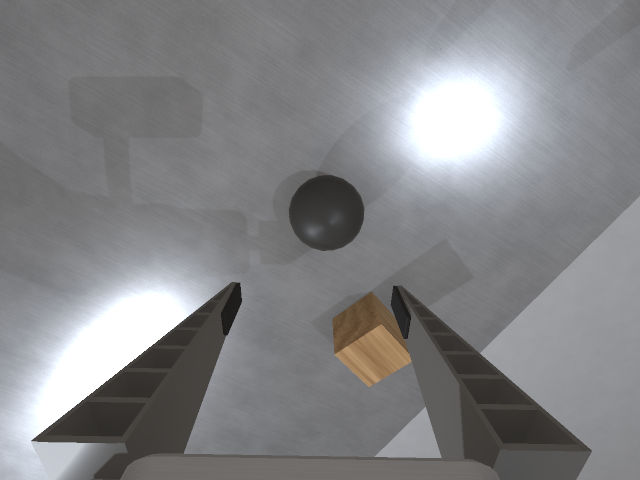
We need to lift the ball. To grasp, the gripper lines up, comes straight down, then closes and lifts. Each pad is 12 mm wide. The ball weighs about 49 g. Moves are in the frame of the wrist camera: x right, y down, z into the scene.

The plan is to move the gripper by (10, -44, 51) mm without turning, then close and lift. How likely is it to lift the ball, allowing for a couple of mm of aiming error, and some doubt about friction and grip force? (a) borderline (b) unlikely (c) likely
c

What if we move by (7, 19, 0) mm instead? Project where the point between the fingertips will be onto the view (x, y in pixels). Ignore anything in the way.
(329, 329)

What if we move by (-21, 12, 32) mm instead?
(284, 303)

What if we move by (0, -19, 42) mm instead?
(317, 254)

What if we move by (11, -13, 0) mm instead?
(338, 268)
